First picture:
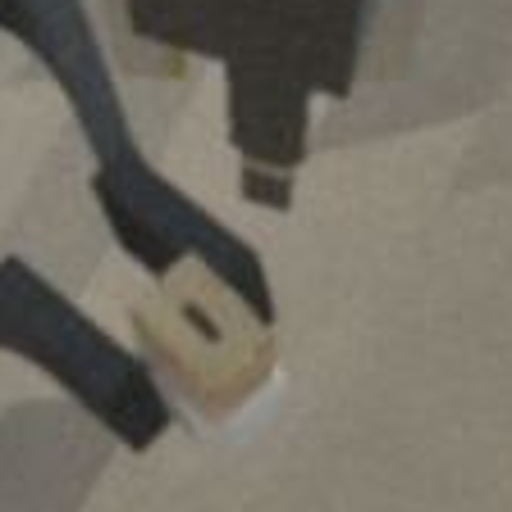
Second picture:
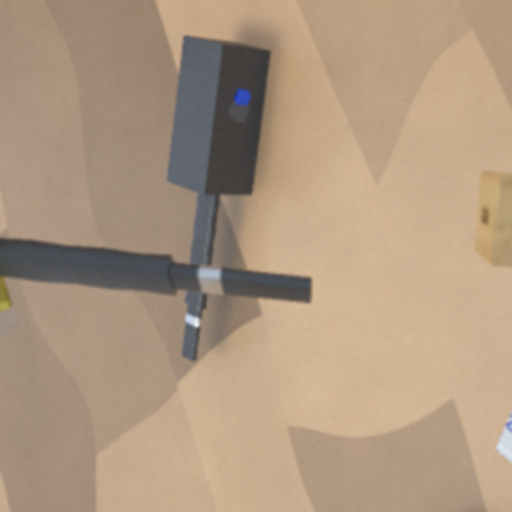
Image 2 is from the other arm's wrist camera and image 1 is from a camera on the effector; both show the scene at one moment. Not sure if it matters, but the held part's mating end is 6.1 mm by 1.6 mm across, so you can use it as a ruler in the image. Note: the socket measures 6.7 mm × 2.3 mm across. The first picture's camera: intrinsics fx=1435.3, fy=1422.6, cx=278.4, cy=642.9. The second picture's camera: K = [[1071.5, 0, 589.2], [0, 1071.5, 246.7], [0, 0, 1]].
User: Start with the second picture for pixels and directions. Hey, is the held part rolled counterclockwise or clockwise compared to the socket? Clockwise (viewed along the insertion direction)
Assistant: Counterclockwise

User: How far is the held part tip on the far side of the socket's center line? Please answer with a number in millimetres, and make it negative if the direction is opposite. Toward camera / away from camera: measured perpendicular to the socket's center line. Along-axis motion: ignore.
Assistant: 1.4

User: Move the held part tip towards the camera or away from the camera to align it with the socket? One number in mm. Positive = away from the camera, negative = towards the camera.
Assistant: -1.4

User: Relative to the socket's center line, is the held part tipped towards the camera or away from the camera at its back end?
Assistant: Away
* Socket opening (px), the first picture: (200, 322)
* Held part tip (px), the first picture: (266, 200)
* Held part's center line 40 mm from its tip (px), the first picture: (269, 39)
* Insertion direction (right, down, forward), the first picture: [-0.01, 0.11, 0.99]
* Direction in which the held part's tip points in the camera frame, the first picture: [-0.02, 0.04, 1.00]
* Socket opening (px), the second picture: (485, 215)
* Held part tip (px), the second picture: (311, 290)
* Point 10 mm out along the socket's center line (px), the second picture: (406, 209)
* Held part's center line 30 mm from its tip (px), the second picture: (55, 263)
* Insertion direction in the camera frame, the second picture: [0.97, 0.07, 0.24]
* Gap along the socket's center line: 20.9 mm
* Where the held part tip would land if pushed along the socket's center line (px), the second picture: (477, 300)
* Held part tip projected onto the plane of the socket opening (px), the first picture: (266, 267)

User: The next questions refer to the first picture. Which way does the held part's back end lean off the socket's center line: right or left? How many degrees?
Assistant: 0 degrees
